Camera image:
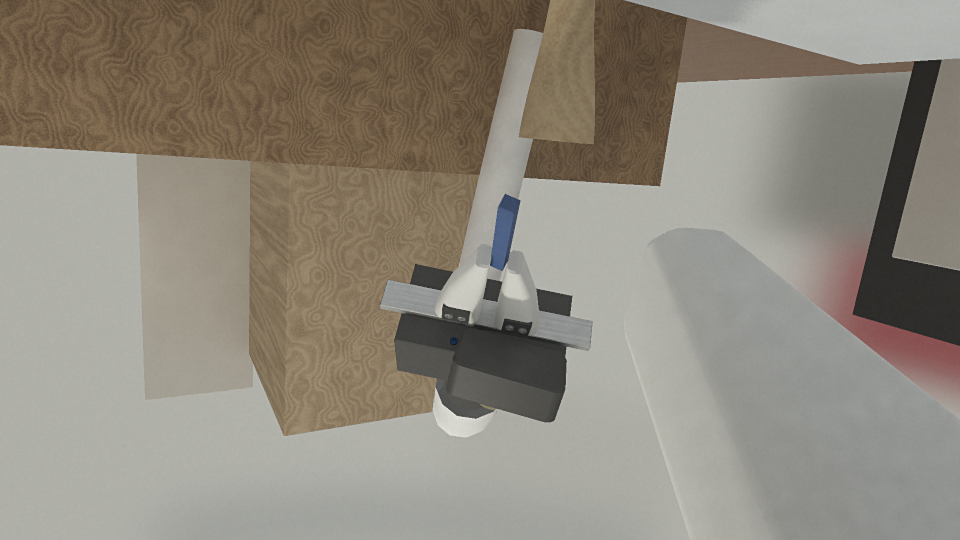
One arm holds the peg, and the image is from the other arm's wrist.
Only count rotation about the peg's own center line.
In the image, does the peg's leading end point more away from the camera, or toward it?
Toward

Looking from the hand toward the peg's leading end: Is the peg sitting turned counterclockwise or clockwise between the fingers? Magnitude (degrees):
Counterclockwise, 14°

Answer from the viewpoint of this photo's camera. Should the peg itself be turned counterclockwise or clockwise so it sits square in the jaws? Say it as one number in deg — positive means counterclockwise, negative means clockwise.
14

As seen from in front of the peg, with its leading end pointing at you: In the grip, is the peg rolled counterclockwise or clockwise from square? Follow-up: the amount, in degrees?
Clockwise, 14°

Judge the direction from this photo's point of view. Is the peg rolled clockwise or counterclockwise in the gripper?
Clockwise
